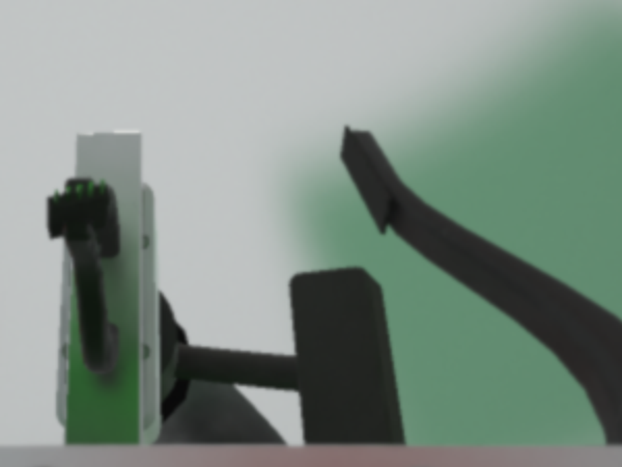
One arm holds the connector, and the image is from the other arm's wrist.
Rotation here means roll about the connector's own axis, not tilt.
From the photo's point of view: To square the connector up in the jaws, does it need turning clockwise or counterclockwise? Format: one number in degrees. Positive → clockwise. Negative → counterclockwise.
15.8
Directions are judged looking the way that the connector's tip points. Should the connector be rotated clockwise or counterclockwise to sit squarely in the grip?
Counterclockwise
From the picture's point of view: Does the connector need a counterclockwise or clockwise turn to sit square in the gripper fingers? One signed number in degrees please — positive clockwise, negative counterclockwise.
15.8
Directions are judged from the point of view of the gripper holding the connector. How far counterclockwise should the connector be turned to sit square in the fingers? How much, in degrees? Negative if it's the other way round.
15.8
